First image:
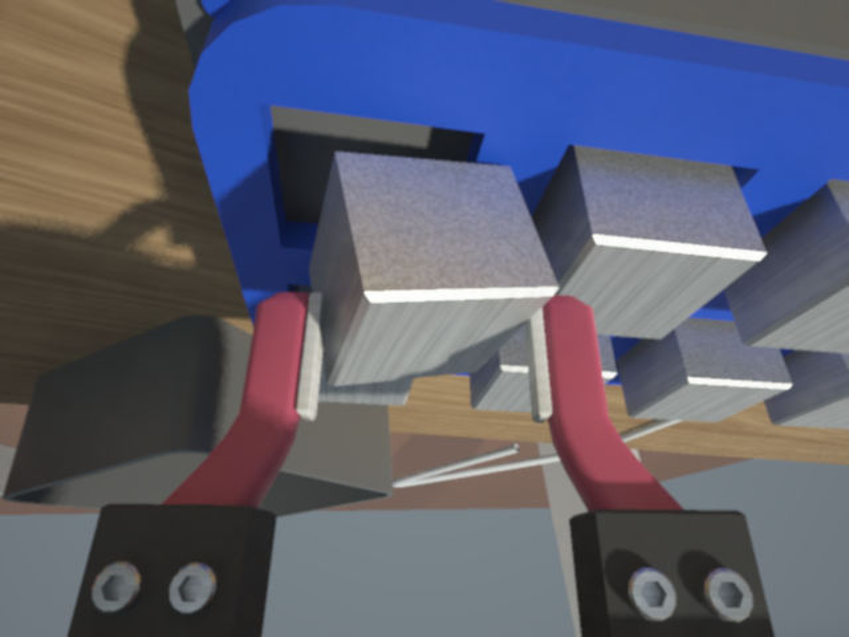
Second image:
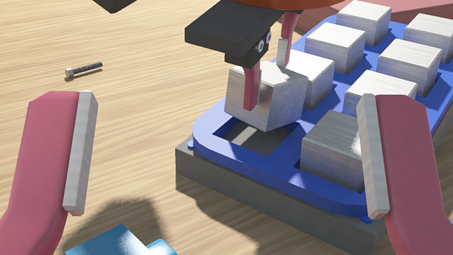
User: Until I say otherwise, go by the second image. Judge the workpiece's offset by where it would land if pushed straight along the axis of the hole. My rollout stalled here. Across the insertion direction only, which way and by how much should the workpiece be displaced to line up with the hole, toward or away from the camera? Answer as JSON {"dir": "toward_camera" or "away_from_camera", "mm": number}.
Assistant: {"dir": "toward_camera", "mm": 4.8}

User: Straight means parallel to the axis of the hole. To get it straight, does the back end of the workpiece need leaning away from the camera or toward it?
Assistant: Toward the camera

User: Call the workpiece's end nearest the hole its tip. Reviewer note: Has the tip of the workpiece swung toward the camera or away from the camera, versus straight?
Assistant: The tip has swung 11° toward the camera.

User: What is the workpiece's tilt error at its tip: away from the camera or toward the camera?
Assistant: The tip is off by 11° toward the camera.

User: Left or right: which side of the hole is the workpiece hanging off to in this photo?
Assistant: right

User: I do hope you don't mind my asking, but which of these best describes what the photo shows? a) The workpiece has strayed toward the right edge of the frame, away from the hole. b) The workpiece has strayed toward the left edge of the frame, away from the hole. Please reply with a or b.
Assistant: a

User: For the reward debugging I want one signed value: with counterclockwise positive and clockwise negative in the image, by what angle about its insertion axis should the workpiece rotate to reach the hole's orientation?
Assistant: 10°

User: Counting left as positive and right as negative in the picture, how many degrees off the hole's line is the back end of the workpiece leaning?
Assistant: -8°

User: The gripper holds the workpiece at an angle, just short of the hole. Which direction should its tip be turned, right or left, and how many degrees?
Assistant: Right, 8 degrees

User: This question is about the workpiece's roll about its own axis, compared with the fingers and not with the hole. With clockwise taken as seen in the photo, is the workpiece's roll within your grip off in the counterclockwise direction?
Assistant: No
